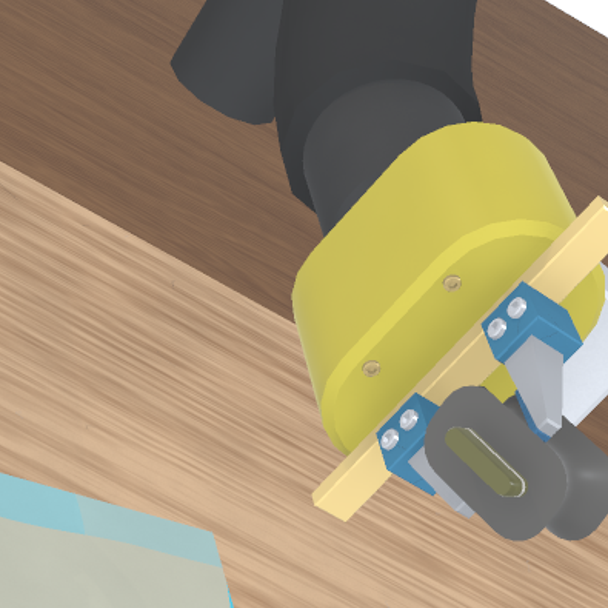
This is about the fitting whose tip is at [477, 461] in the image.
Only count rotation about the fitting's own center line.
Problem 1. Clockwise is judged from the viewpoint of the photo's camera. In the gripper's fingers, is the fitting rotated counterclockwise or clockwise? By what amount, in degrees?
Counterclockwise, 9°
